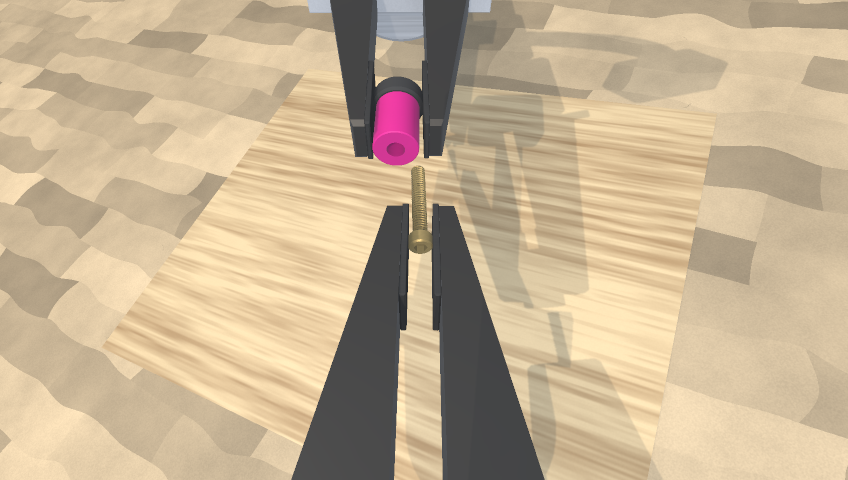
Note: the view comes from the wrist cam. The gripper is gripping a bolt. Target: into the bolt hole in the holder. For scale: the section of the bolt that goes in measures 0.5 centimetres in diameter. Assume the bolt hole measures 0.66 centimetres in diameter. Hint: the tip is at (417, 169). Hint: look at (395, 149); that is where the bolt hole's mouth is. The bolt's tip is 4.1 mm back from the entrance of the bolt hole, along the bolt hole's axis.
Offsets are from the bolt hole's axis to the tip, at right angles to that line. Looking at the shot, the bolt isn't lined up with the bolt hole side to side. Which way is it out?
Right
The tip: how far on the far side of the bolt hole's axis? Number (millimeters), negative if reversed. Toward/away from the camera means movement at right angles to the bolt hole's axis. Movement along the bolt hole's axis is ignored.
5
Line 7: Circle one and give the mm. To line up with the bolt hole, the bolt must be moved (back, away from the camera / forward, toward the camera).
Forward, toward the camera, 5 mm
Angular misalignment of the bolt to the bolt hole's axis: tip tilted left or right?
left
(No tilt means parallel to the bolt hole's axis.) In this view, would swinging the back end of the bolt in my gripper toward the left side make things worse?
No
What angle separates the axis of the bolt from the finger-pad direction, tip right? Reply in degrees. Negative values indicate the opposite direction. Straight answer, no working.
-2
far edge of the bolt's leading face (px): (417, 174)
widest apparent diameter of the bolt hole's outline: 19 px
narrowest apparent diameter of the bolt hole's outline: 14 px
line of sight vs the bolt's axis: 45°
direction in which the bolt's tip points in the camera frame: [-0.03, -0.80, 0.59]
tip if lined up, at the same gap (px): (395, 157)
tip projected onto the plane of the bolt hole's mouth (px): (418, 161)
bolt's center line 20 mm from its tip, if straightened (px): (417, 213)
